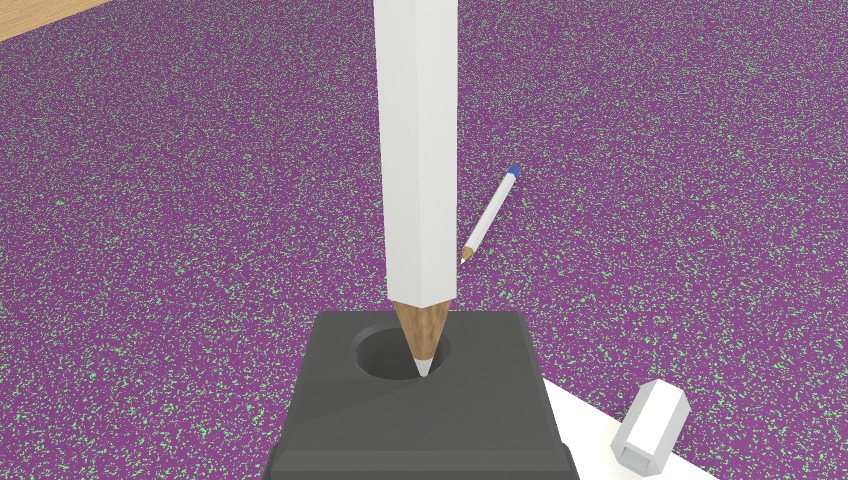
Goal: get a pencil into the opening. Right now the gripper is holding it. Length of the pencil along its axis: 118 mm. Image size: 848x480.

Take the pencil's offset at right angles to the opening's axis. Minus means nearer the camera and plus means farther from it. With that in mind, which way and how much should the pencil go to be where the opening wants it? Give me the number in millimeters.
+7 mm

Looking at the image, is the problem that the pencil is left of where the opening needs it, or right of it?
It's right of it.
